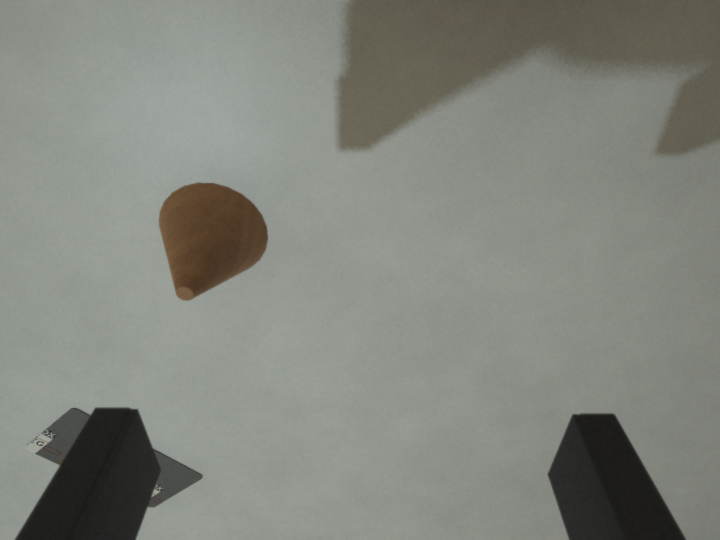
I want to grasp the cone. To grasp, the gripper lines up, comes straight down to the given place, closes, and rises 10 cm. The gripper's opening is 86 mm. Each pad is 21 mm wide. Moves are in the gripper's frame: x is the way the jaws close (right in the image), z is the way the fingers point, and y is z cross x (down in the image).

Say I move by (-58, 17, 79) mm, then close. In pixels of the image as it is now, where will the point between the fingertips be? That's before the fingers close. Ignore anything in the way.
(196, 279)

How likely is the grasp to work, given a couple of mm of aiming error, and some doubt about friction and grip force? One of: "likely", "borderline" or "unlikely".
likely

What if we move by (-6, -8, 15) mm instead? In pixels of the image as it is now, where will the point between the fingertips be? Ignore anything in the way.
(329, 362)

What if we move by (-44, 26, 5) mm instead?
(178, 486)

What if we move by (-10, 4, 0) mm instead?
(309, 454)
